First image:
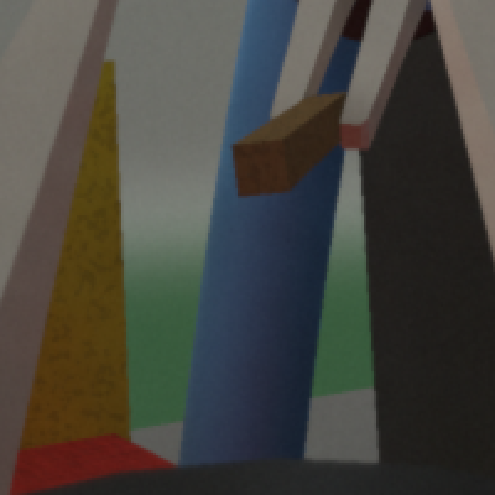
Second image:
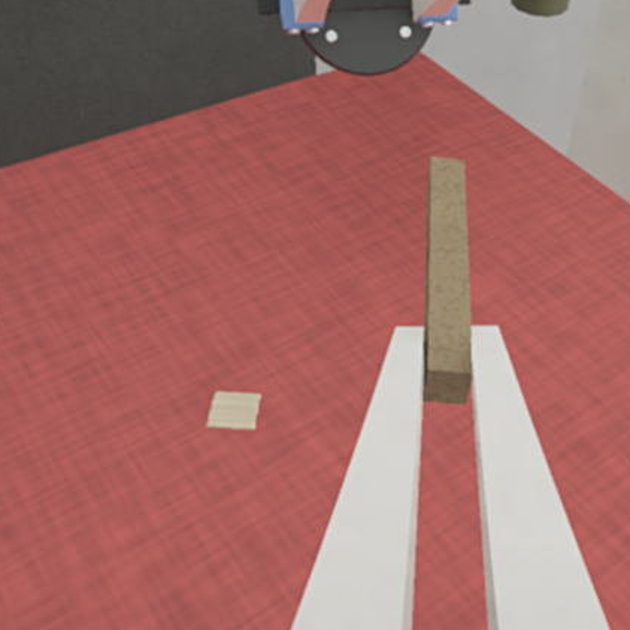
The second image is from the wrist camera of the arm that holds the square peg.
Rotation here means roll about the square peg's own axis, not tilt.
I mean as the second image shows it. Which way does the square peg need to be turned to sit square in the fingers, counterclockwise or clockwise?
Counterclockwise
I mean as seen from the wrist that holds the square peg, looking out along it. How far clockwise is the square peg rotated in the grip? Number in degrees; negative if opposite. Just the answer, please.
8
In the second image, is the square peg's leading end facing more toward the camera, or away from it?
Away
